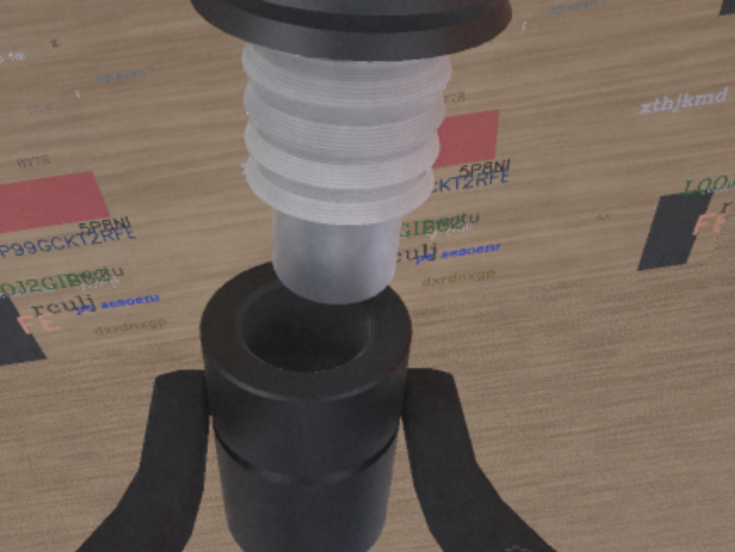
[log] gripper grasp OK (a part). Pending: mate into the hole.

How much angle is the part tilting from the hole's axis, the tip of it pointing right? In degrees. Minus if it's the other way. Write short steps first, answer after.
Tip at (334, 267)
20 mm back along its center line: (344, 109)
If it were straight, that would be at (339, 113)
The difference has a component of 4.8 px right
At about 9.65 px/mm, that's 4.8 / 9.65 = 0.5 mm
Its back end leans asin(0.5 / 20) = 1° that way, so its tip points left
=> -1
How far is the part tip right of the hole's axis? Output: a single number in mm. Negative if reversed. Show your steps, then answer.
Tip at (334, 267), hole at (306, 321)
Gap along the axis ≈ 2.9 mm
Pushed straight in, it lands at (333, 286)
Its miss has a component of 26.6 px right
Scale that way ≈ 8.14 px/mm
Offset = 26.6 / 8.14 = 3.3 mm
=> +3.3
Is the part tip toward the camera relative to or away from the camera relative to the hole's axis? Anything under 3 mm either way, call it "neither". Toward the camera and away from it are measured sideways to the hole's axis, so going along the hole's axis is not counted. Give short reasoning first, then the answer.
Tip at (334, 267), hole at (306, 321)
Gap along the axis ≈ 2.9 mm
Pushed straight in, it lands at (333, 286)
Its miss has a component of 35.5 px away from the camera
Scale that way ≈ 5.38 px/mm
Offset = 35.5 / 5.38 = 6.6 mm
=> Away
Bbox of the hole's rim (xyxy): [240, 279, 371, 368]
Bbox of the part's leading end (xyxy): [276, 234, 391, 304]
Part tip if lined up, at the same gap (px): (306, 302)
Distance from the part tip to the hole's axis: 7.3 mm
